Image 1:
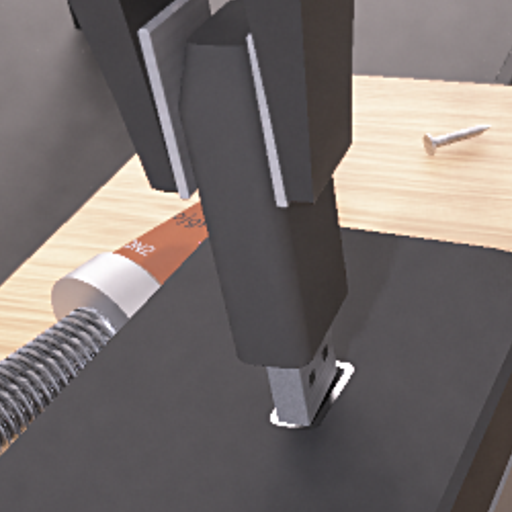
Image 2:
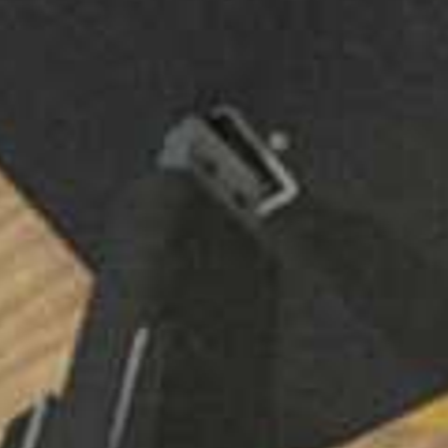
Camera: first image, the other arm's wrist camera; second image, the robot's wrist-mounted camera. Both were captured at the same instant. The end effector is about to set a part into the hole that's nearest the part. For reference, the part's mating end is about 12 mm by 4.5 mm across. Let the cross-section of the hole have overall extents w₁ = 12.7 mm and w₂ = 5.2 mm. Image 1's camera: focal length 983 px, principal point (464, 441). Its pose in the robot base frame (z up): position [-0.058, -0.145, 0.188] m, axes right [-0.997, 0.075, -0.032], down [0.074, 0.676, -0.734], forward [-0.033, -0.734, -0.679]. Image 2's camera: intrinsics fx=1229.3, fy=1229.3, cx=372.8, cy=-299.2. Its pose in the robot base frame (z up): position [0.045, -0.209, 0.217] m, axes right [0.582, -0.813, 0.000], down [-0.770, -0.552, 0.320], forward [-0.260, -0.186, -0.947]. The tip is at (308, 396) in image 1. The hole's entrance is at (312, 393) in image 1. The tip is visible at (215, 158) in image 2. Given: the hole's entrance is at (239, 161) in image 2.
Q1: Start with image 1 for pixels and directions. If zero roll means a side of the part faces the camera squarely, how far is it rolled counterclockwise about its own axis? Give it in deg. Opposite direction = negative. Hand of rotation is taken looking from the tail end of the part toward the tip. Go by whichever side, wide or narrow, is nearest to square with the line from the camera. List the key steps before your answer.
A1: Across its tip, its midline runs from (292, 394) to (324, 398)
Square to the camera, that would run from (292, 399) to (325, 393)
So it's rolled about 26° clockwise
Answer: -26
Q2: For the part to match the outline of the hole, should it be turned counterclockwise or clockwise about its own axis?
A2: Clockwise
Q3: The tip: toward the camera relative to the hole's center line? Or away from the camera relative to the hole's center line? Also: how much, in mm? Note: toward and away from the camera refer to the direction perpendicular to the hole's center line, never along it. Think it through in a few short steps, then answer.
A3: Image 1: tip at (308, 396), hole at (312, 393)
Image 2: tip at (215, 158), hole at (239, 161)
Let g be the gap along the axis, d the offset away from image 1's camera, and s the offset to the right in image 1
s ≈ -0.7 mm
In image 1 it looks -0.4 mm out along the axis: 0.78 g + 0.63 d = -0.4
In image 2 it looks -2.7 mm across the axis (right is positive): 0.95 d - 0.3 s = -2.7
Solving: g = 2.0 mm, d = -3.1 mm
Answer: Toward, 3.1 mm
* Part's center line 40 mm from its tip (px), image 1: (256, 113)
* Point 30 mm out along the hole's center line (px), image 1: (278, 199)
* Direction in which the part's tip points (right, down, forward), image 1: [0.03, 0.73, 0.68]
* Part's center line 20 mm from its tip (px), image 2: (190, 297)
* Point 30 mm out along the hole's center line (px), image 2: (205, 383)
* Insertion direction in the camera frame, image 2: [0.00, -0.32, 0.95]
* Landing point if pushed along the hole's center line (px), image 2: (217, 146)
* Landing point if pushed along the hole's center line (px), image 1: (310, 407)
